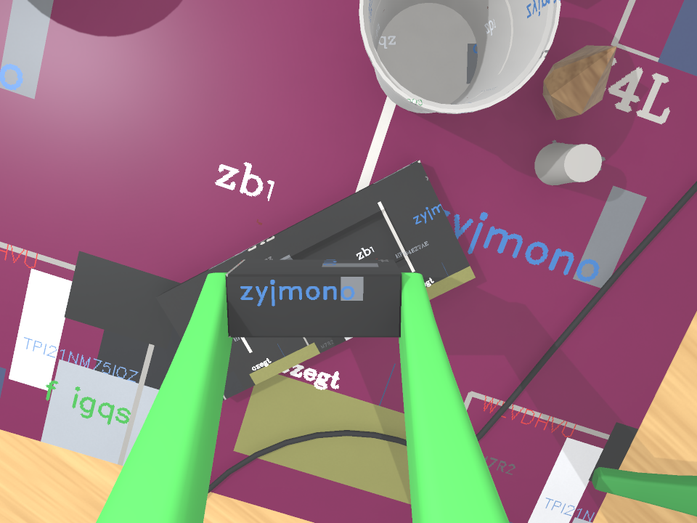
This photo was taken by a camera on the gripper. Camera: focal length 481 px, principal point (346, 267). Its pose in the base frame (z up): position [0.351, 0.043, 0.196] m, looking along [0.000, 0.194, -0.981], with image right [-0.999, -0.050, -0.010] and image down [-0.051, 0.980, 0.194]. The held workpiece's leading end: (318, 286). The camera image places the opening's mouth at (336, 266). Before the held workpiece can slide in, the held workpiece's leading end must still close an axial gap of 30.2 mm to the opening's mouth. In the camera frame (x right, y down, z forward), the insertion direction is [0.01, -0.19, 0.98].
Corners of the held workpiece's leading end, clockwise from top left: (245, 261), (391, 261), (390, 311), (247, 311)
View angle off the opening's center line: 11°
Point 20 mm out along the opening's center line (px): (335, 277)
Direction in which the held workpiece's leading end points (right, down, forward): [0.00, -0.19, 0.98]
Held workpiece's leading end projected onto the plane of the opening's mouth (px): (323, 268)

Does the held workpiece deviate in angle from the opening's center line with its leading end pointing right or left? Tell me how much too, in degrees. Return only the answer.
Left, 1°

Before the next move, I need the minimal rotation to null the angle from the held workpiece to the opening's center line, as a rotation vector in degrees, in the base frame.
[0, 1, 0]

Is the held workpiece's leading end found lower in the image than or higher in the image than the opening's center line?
Lower

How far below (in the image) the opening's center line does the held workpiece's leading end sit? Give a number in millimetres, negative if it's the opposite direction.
1

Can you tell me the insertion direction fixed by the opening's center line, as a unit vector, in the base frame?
[0.00, 0.00, -1.00]

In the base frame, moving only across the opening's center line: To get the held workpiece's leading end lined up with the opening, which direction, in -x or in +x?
-x

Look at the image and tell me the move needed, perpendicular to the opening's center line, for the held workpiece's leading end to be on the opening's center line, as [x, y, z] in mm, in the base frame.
[-5.2, -1.3, 0.0]

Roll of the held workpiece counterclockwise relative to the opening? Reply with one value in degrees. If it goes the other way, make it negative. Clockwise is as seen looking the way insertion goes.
-27

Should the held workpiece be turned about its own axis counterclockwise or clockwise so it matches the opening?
Counterclockwise
